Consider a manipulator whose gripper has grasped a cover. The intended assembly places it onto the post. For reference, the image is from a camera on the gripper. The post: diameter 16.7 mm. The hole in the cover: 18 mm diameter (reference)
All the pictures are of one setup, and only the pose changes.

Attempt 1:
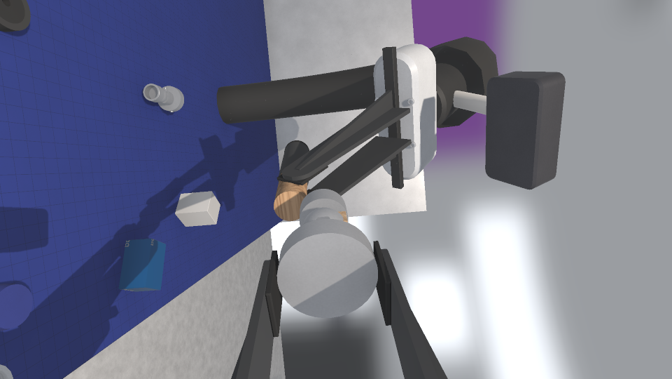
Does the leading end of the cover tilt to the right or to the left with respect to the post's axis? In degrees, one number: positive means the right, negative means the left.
0
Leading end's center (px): (323, 209)
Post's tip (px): (290, 206)
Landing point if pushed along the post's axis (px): (322, 202)
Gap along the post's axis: 8.3 mm

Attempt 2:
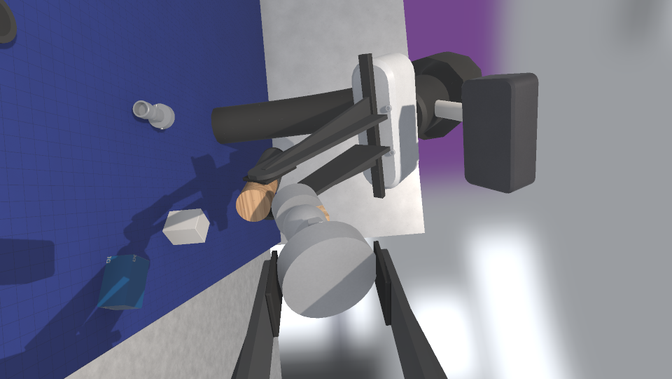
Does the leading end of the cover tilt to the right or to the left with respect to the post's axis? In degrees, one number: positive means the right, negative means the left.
-18
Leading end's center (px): (294, 204)
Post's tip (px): (253, 206)
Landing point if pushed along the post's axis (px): (295, 200)
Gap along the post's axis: 5.4 mm

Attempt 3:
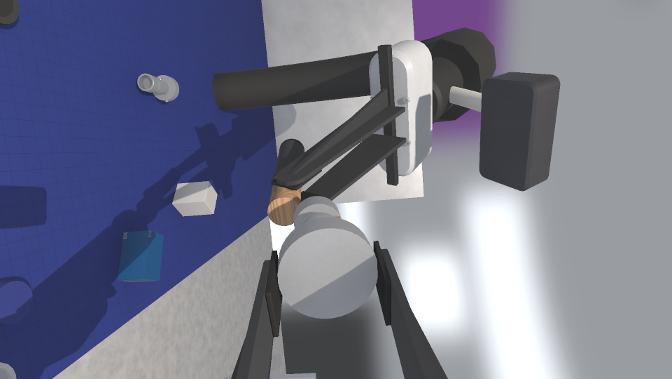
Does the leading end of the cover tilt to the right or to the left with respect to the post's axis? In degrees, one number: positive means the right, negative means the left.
-3
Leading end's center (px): (316, 217)
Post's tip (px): (283, 212)
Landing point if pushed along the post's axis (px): (316, 208)
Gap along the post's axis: 9.4 mm

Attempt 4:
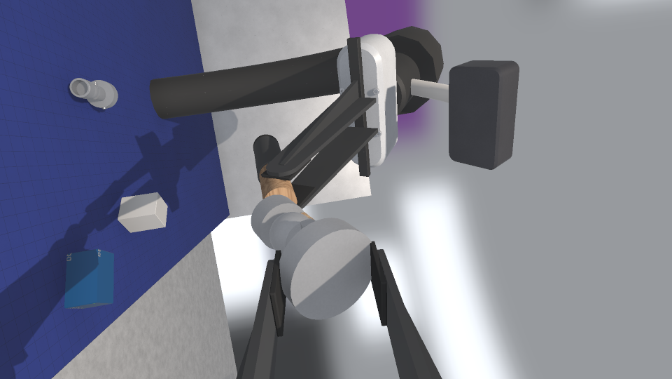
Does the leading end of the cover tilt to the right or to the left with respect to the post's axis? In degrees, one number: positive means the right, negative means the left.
-18
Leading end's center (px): (273, 217)
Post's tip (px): (280, 203)
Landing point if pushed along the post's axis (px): (271, 206)
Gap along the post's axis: 11.8 mm

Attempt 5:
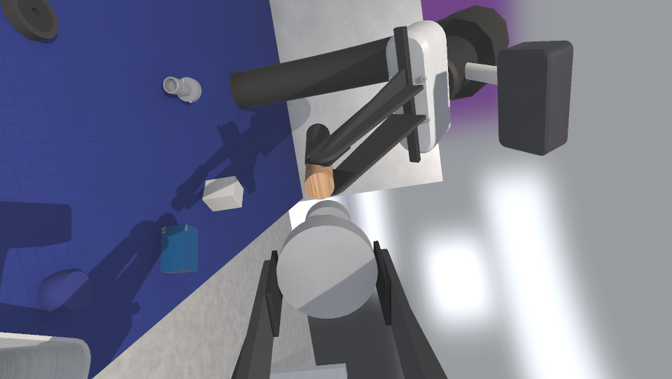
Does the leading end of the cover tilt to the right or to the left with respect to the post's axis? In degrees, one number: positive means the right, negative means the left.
2
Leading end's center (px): (328, 221)
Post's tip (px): (319, 186)
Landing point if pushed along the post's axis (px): (326, 195)
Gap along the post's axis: 29.6 mm

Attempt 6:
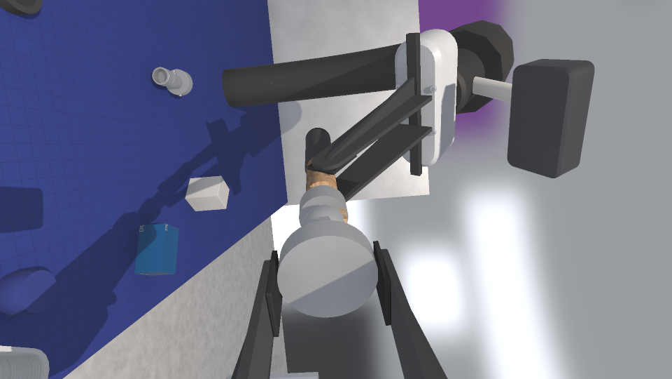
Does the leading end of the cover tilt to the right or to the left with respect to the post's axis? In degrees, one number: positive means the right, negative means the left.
0
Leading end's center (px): (322, 205)
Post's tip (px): (322, 196)
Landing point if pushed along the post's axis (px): (322, 196)
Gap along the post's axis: 10.9 mm
